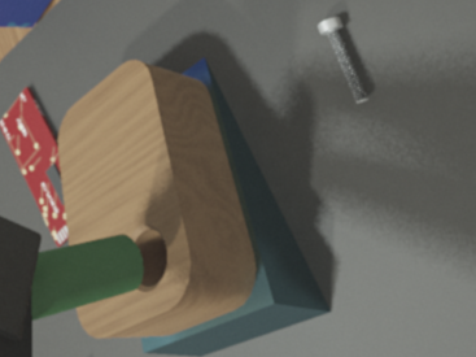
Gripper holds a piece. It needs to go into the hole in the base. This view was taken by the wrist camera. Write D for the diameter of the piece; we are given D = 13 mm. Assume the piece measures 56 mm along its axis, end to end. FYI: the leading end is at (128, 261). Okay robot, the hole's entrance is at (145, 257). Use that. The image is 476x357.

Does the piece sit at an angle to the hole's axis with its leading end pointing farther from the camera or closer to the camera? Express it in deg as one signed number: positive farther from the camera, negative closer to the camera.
-3
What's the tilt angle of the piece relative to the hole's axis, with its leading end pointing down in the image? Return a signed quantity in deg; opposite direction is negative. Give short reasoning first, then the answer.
Leading end at (128, 261)
20 mm back along its center line: (54, 280)
If it were straight, that would be at (57, 257)
The difference has a component of 23.5 px down in the image
At about 4.92 px/mm, that's 23.5 / 4.92 = 4.8 mm
Its back end leans asin(4.8 / 20) = 14° that way, so its leading end points up in the image
=> -14
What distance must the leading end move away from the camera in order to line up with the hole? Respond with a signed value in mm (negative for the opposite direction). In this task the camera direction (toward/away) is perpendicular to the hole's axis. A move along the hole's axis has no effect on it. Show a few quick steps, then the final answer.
Leading end at (128, 261), hole at (145, 257)
Gap along the axis ≈ 7.4 mm
Pushed straight in, it lands at (151, 263)
Its miss has a component of 6.8 px closer to the camera
Scale that way ≈ 2.73 px/mm
Offset = 6.8 / 2.73 = 2.5 mm
=> 2.5
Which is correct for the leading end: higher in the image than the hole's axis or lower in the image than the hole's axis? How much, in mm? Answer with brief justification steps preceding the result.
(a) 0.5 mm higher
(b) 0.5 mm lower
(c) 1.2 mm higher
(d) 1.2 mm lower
Leading end at (128, 261), hole at (145, 257)
Gap along the axis ≈ 7.4 mm
Pushed straight in, it lands at (151, 263)
Its miss has a component of 5.1 px down in the image
Scale that way ≈ 4.32 px/mm
Offset = 5.1 / 4.32 = 1.2 mm
=> d
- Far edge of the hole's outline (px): (127, 256)
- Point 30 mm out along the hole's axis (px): (41, 250)
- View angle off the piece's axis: 55°
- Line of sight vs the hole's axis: 49°
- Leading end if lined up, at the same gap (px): (122, 256)
